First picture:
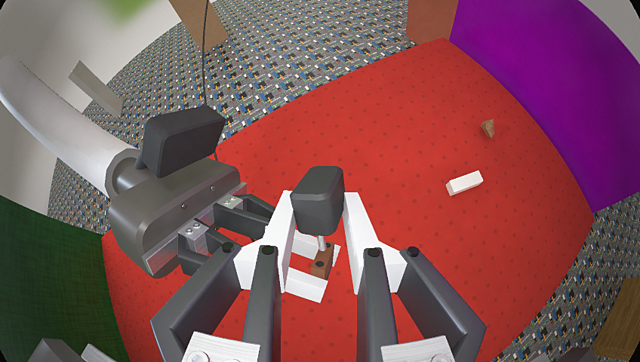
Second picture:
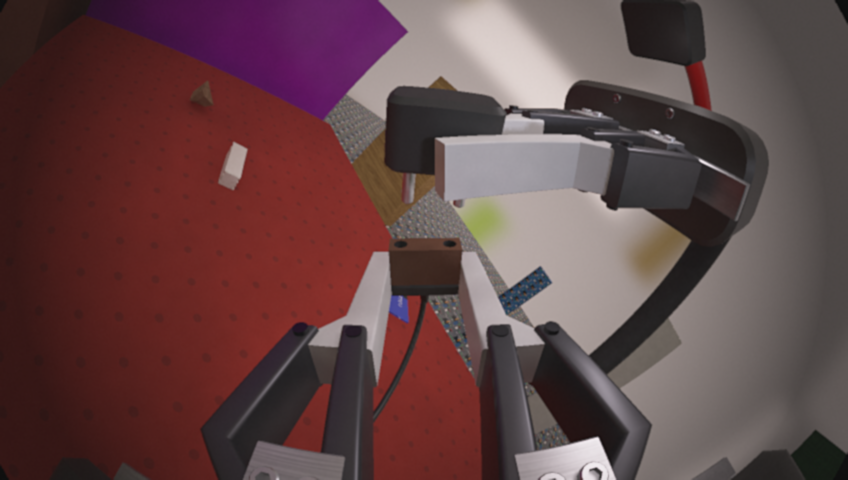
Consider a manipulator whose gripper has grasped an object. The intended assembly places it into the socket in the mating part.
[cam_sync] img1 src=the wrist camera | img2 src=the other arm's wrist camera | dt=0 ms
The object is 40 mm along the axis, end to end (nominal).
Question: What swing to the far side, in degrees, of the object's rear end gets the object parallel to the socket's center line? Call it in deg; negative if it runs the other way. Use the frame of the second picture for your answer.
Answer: 9
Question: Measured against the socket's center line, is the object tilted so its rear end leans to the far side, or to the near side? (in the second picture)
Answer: Near side
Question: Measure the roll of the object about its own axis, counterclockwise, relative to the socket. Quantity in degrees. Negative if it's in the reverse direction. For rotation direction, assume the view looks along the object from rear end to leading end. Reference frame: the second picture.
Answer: -2
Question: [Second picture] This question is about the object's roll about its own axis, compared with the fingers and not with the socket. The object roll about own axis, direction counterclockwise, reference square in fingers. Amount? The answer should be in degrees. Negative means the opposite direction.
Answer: -16
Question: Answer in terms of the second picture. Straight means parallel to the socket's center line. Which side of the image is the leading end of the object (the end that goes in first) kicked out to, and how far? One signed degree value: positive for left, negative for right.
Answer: 5°
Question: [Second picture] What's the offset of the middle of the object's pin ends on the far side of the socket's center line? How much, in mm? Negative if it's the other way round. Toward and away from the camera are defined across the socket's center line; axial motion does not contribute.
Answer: 2.4
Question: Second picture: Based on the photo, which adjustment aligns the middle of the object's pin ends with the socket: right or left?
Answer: Left
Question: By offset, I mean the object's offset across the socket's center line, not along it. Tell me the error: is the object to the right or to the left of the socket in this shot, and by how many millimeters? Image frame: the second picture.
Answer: To the right, 2.6 millimeters
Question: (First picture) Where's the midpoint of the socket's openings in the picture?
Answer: x=323, y=254
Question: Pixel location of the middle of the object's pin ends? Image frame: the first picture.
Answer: x=327, y=238
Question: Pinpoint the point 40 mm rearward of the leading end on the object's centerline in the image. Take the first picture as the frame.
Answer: x=317, y=178
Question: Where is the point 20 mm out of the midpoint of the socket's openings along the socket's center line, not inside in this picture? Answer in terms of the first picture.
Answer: x=325, y=230
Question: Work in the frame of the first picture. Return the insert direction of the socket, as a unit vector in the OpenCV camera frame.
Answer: [-0.03, 0.91, 0.41]
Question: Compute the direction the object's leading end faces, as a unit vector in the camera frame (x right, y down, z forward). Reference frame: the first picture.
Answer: [0.14, 0.89, 0.43]
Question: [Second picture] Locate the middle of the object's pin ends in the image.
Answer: x=432, y=203
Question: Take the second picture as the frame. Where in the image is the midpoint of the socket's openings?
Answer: x=425, y=243
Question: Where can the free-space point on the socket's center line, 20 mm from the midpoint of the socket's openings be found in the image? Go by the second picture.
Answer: x=425, y=195
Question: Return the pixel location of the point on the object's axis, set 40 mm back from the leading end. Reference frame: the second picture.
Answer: x=447, y=95
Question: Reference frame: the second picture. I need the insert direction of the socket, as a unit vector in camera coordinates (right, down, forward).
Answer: [0.00, 0.86, 0.51]
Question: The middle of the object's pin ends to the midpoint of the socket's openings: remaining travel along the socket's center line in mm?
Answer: 16.2 mm
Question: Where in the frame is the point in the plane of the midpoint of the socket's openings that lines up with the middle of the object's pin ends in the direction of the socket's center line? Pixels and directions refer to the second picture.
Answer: x=431, y=240
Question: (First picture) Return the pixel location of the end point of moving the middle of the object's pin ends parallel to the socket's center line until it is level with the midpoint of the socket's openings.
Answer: x=325, y=257
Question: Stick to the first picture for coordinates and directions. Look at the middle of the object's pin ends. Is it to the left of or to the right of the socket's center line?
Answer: Right
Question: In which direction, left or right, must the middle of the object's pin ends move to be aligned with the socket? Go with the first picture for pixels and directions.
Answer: Left
